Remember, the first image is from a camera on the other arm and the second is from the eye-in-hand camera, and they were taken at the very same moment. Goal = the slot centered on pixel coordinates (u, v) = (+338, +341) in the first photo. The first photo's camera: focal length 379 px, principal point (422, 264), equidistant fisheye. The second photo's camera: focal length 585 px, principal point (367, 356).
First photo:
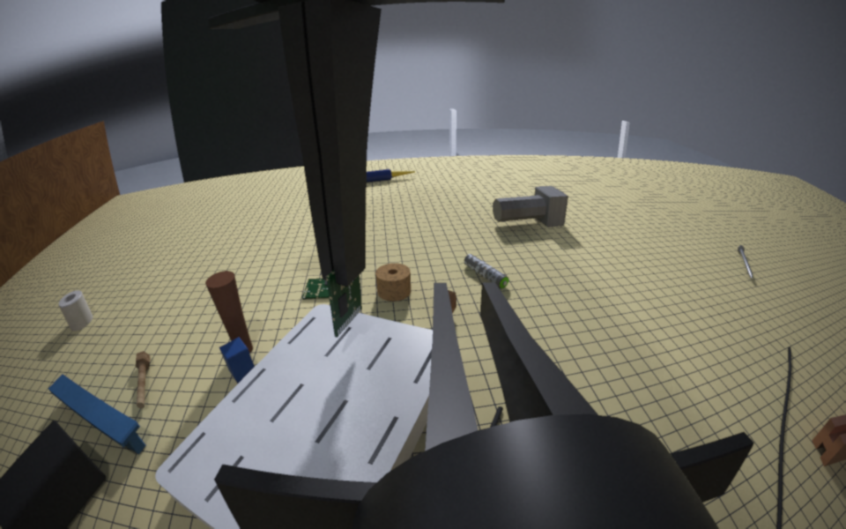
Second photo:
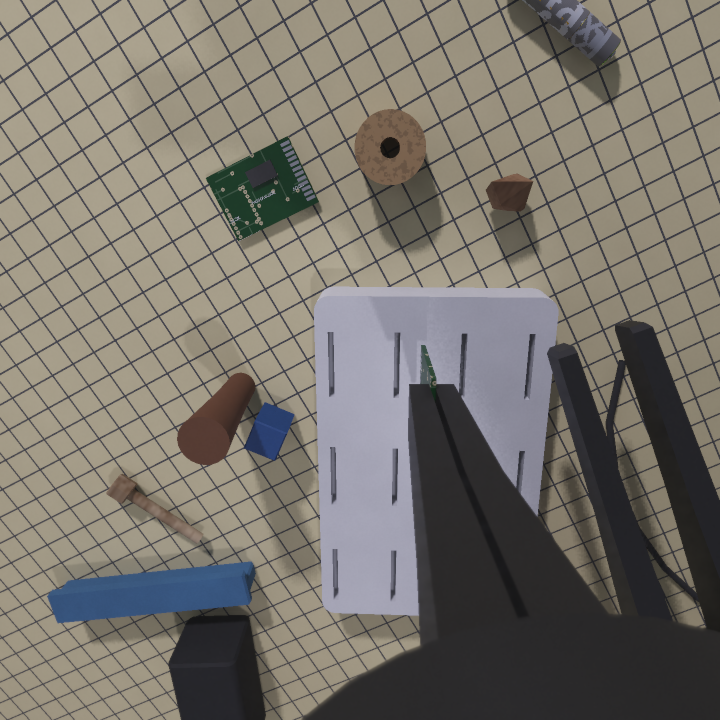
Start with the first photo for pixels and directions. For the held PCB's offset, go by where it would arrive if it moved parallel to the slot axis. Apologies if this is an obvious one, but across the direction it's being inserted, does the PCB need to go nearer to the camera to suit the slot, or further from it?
further

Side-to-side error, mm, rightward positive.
7.5 mm

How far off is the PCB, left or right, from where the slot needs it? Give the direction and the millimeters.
7.5 mm right

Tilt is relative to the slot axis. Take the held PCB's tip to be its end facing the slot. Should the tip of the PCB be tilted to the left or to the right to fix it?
The tip should be tilted to the right.
